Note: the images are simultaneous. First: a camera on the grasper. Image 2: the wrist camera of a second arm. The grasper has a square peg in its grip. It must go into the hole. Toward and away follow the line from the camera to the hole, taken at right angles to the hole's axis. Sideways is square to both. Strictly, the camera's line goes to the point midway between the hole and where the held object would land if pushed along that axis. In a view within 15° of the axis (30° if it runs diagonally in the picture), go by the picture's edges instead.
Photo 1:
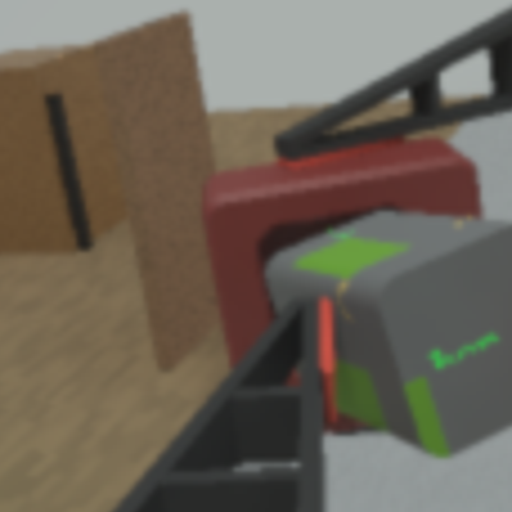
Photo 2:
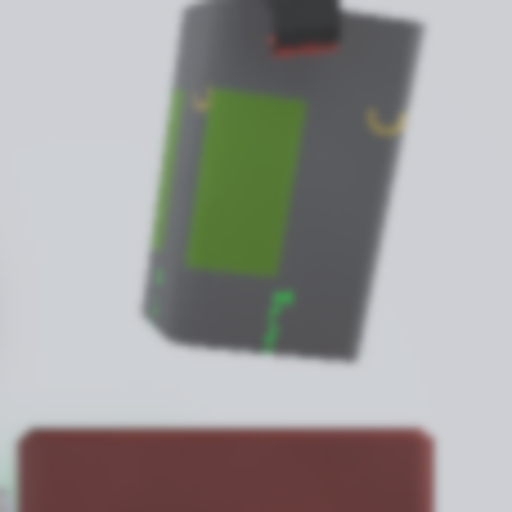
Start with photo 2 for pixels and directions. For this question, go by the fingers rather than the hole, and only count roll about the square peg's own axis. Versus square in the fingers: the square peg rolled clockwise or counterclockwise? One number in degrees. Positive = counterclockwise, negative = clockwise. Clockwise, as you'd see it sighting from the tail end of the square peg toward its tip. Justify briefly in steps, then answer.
Across its tip, its midline runs from [152, 326] to [333, 344]
Square in the fingers, that would run from [151, 321] to [339, 349]
So it's rolled about 17° counterclockwise
Final answer: 17

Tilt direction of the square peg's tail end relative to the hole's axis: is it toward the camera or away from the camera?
toward

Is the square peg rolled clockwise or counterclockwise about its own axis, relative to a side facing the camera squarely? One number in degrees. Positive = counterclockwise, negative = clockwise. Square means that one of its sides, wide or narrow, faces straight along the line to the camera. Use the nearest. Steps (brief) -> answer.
Across its tip, its midline runs from [152, 326] to [333, 344]
Square to the camera, that would run from [151, 321] to [339, 349]
So it's rolled about 16° counterclockwise
Final answer: 16

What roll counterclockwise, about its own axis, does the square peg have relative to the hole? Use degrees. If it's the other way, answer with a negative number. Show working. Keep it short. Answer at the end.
Across its tip, its midline runs from [152, 326] to [333, 344]
Matched to the hole, that would run from [150, 323] to [337, 347]
So it's rolled about 8° counterclockwise
Final answer: 8

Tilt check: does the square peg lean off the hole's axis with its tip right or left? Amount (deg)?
left, 9°

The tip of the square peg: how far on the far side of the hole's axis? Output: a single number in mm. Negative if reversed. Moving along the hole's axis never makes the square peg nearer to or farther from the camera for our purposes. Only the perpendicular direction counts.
0.3
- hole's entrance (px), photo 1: [344, 291]
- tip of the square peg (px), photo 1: [352, 304]
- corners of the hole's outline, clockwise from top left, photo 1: [257, 231], [409, 205], [427, 348], [281, 374]
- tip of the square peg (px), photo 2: [244, 335]
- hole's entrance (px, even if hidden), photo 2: [228, 440]
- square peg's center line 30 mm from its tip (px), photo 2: [286, 84]
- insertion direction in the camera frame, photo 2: [0.00, 1.00, -0.02]
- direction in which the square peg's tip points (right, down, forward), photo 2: [-0.12, 0.94, 0.31]
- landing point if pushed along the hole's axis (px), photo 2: [244, 440]
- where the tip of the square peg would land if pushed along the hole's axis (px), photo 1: [342, 280]
